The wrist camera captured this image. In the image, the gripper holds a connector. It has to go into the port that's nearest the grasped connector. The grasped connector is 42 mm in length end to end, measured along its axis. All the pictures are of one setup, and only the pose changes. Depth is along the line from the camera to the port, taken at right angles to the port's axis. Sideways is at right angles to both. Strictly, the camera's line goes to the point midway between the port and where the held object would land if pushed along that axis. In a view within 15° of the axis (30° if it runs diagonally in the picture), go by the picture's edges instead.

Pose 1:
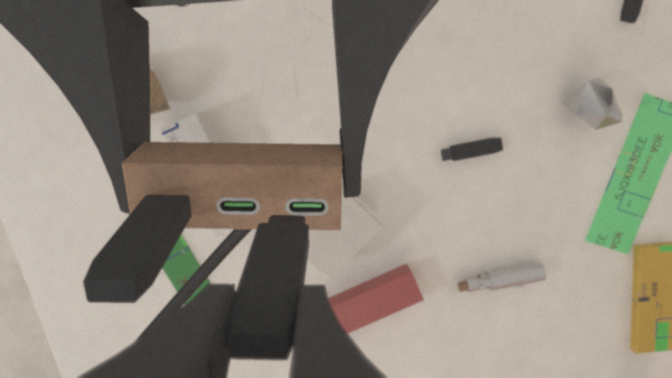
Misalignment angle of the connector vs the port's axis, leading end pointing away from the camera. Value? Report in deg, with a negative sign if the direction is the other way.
0
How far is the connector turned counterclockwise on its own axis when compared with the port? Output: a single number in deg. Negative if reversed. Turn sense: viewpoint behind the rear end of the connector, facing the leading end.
0
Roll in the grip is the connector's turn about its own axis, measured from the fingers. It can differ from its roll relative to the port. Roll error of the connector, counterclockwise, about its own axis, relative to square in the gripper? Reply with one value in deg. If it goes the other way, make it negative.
0
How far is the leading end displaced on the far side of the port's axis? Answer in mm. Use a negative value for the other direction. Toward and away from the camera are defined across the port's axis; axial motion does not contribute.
-0.1
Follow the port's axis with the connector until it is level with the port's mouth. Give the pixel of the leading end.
(290, 204)
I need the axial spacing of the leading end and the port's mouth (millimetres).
8.1 mm

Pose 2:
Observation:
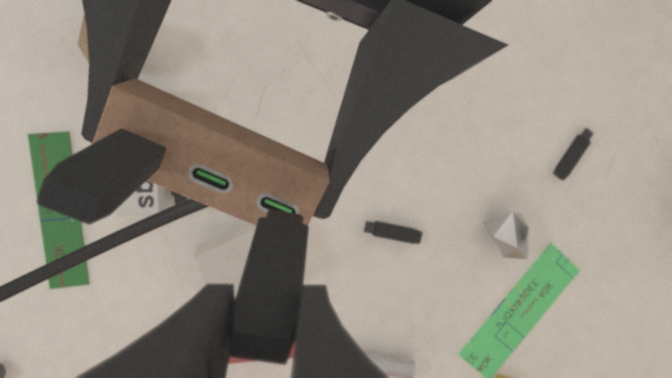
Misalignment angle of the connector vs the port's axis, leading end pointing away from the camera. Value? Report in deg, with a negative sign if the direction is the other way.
-7
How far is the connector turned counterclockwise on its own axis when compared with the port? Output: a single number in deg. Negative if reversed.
15
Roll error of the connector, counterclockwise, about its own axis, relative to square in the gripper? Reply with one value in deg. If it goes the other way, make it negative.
-10
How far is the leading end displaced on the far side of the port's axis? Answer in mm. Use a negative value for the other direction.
0.3
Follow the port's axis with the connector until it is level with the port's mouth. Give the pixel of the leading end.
(286, 209)
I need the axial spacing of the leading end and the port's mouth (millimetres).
4.1 mm

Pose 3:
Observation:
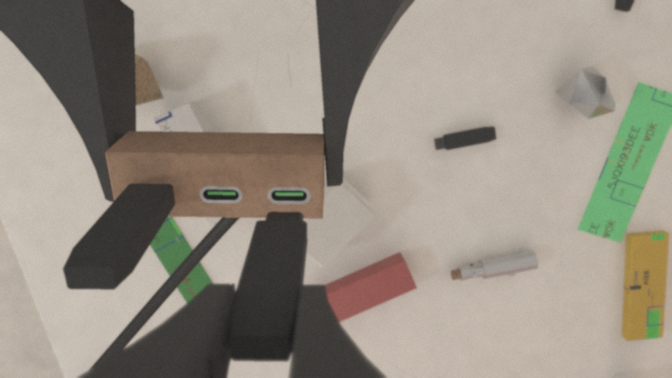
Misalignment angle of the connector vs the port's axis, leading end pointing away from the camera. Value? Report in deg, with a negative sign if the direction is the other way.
0
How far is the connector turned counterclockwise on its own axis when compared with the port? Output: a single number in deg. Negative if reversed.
0
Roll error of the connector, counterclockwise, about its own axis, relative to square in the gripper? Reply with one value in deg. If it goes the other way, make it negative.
0
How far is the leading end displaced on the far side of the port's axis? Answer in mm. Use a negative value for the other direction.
0.0
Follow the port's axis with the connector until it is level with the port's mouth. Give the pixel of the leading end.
(289, 195)
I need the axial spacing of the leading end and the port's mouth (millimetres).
10.5 mm

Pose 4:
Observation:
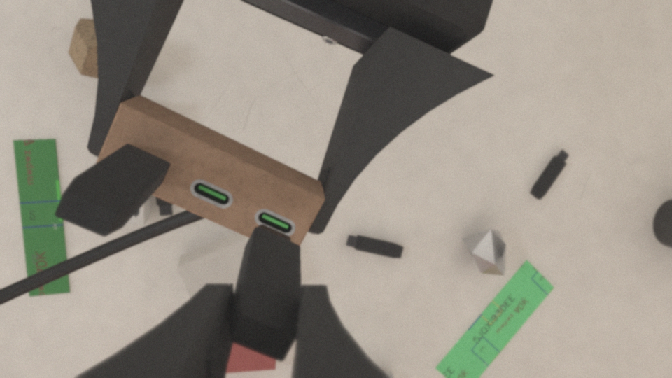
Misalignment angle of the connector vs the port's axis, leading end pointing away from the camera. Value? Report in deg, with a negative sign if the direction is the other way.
0
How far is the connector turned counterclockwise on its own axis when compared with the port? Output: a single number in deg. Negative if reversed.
0
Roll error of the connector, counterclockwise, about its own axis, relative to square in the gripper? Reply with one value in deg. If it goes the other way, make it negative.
-27
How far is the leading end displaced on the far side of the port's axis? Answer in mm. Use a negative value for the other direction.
-0.1
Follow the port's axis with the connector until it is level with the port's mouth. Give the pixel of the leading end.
(275, 222)
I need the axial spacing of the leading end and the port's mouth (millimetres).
8.1 mm

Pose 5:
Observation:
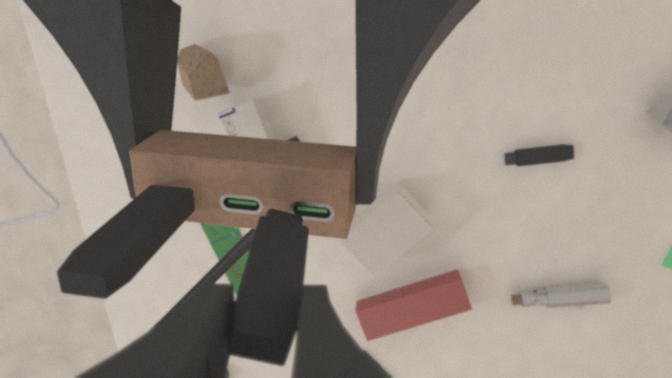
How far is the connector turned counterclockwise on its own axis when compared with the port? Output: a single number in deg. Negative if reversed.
-14
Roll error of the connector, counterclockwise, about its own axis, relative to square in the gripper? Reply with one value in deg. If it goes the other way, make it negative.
-15
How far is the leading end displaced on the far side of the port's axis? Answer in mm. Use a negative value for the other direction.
3.0
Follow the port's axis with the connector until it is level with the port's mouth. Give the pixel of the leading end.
(287, 212)
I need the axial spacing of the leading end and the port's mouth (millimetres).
2.0 mm

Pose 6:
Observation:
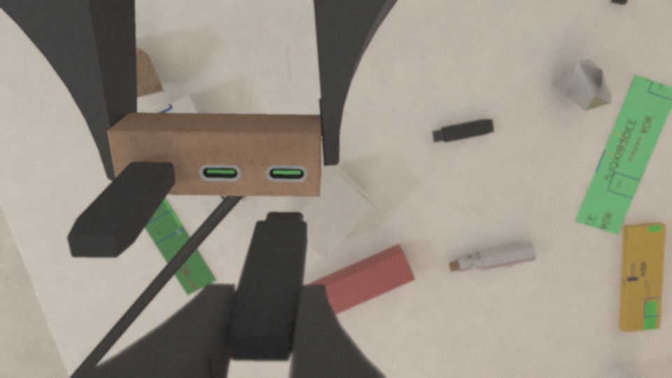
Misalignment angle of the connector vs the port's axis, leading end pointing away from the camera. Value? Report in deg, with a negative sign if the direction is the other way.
0
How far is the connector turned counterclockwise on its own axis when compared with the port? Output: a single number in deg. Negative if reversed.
0
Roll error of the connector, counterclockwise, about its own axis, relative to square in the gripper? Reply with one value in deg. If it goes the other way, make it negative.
0
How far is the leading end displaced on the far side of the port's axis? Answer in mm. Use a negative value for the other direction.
3.3
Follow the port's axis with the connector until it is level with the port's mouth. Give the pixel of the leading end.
(290, 186)
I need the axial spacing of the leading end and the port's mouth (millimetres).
15.6 mm

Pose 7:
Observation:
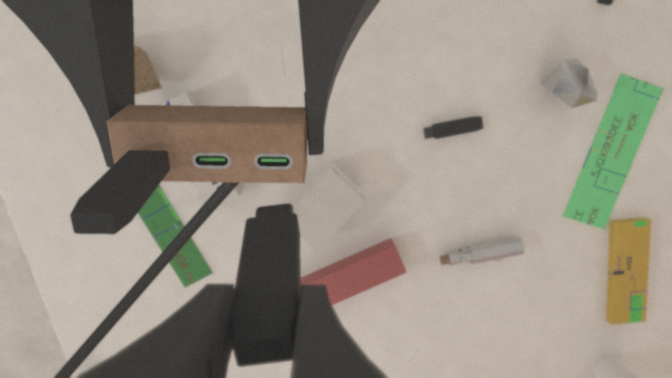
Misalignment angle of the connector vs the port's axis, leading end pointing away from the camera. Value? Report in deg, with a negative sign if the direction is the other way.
-2
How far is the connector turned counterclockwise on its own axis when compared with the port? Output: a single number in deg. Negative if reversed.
7
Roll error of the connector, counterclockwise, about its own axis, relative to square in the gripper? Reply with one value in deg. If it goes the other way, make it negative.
6
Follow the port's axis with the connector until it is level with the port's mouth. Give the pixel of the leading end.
(285, 164)
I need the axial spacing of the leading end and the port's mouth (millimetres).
26.1 mm

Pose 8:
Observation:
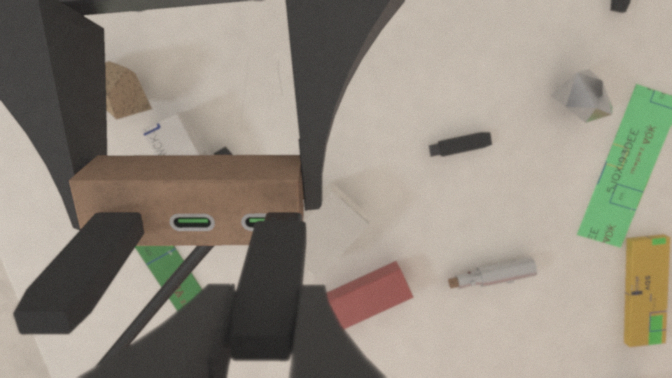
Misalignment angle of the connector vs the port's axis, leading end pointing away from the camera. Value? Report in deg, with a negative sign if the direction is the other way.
0
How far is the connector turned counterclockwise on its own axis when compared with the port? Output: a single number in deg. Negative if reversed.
-1
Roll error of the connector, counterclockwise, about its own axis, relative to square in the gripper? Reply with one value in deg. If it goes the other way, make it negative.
0
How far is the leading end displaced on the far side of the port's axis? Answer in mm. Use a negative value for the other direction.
-3.9
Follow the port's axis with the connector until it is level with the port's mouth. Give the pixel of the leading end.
(285, 211)
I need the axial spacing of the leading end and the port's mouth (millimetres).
2.5 mm
